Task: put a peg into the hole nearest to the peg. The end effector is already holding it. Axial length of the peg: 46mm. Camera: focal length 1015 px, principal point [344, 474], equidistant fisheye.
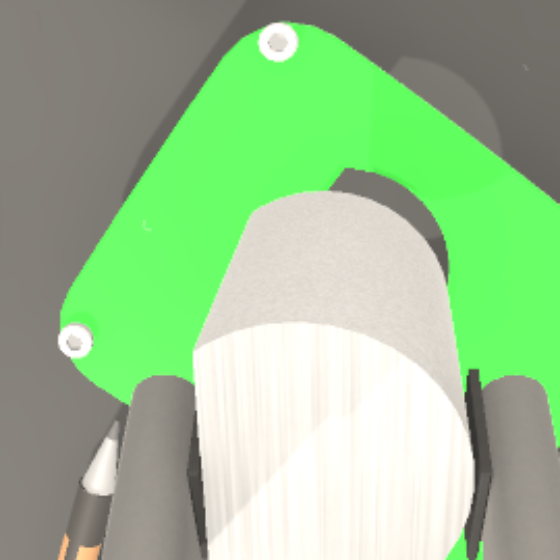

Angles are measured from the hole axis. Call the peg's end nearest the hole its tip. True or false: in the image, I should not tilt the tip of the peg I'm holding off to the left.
False
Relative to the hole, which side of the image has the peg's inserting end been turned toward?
Right
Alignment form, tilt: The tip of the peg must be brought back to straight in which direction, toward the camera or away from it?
The tip must be brought back 3° away from the camera.
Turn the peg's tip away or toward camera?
away
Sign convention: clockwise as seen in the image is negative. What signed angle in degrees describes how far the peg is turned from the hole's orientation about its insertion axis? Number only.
36
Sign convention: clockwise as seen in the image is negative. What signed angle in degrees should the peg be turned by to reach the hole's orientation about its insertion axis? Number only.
-36
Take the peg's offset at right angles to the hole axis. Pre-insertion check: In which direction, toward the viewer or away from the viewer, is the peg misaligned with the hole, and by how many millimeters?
Toward the viewer, 1.7 mm
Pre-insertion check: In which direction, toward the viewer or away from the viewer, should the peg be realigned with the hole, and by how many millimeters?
Away from the viewer, 1.7 mm
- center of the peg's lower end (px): [325, 310]
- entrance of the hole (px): [342, 275]
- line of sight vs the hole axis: 17°
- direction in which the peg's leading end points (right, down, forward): [0.04, -0.52, 0.86]
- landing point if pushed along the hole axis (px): [327, 265]
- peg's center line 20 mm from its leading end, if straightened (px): [322, 362]
